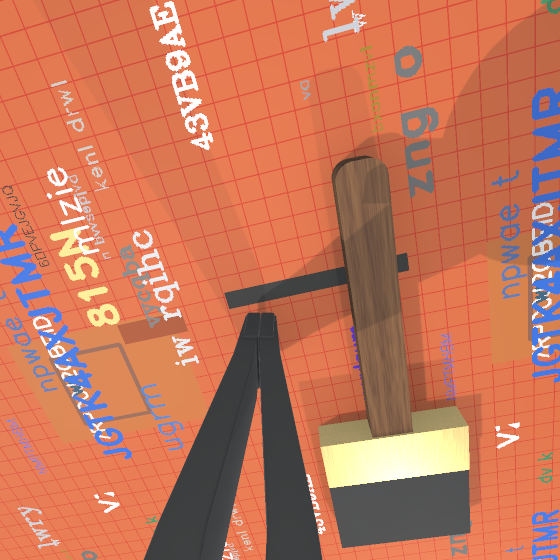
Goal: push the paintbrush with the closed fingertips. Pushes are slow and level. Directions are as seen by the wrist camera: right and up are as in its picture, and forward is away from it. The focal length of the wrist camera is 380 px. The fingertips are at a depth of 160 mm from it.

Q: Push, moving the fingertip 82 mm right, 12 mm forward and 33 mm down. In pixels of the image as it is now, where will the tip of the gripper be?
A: (444, 407)

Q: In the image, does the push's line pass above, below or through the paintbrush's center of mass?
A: Above it

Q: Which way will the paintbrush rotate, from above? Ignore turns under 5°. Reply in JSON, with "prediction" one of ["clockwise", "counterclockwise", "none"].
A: {"prediction": "clockwise"}

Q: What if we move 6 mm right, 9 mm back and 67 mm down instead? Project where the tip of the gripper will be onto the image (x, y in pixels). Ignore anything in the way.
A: (275, 509)

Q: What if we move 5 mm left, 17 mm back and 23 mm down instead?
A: (246, 406)

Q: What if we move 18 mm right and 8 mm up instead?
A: (304, 318)
